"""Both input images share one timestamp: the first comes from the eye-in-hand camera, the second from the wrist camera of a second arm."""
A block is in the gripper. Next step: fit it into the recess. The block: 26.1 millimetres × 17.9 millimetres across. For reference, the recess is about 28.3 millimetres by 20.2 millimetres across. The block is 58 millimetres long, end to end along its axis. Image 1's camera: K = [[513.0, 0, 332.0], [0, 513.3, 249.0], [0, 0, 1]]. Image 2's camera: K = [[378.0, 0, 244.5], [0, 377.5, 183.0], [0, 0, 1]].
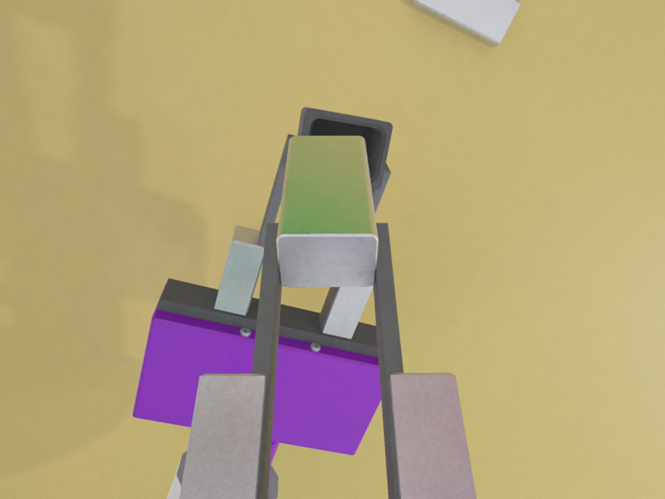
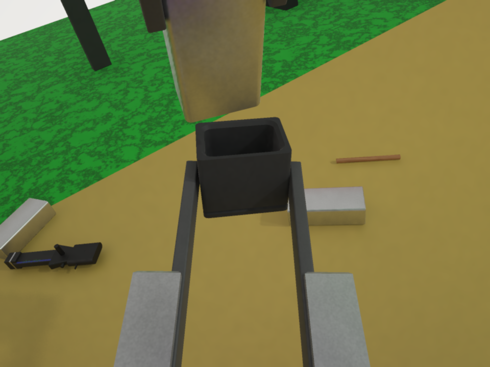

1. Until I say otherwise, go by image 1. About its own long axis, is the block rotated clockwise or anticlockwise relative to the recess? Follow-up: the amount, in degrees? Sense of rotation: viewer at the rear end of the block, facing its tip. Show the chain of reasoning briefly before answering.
Across its tip, its midline runs from (291, 159) to (362, 158)
Matched to the recess, that would run from (291, 152) to (361, 164)
So it's rolled about 11° anticlockwise
So: Anticlockwise, 11°
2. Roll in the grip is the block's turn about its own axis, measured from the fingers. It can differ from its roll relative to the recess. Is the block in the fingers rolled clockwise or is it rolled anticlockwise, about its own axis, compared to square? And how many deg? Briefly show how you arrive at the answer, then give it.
Across its tip, its midline runs from (291, 159) to (362, 158)
Square in the fingers, that would run from (291, 159) to (362, 158)
So it's rolled about 0°
So: 0°
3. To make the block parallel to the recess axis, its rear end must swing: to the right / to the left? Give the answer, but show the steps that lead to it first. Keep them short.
Tip at (327, 159)
50 mm back along its center line: (327, 245)
If it were straight, that would be at (345, 180)
The difference has a component of 16.3 px to the left
At about 3.73 px/mm, that's 16.3 / 3.73 = 4.4 mm
Its rear end leans asin(4.4 / 50) = 5° that way, so its tip points to the right
So: Right
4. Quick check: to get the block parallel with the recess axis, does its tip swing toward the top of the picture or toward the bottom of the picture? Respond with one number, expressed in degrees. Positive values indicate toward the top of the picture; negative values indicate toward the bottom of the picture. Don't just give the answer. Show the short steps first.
Tip at (327, 159)
50 mm back along its center line: (327, 245)
If it were straight, that would be at (345, 180)
The difference has a component of 66.7 px toward the bottom of the picture
At about 3.67 px/mm, that's 66.7 / 3.67 = 18.2 mm
Its rear end leans asin(18.2 / 50) = 21° that way, so its tip points toward the top of the picture
So: -21
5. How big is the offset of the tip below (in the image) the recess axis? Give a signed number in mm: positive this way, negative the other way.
1.2
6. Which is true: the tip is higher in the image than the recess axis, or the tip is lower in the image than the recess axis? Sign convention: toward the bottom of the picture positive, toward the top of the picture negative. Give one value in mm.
1.2
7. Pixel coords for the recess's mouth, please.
(344, 150)
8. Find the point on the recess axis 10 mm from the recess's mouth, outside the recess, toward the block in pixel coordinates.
(347, 152)
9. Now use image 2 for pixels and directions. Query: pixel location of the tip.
(217, 95)
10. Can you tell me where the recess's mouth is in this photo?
(241, 137)
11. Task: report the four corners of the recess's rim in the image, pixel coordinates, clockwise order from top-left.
(203, 126), (272, 121), (282, 148), (205, 155)
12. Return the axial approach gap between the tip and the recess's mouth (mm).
19.1 mm
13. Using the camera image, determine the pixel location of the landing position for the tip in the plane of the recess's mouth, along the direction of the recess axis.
(220, 142)
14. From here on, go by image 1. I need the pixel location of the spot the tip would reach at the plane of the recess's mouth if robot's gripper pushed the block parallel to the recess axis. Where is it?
(322, 153)
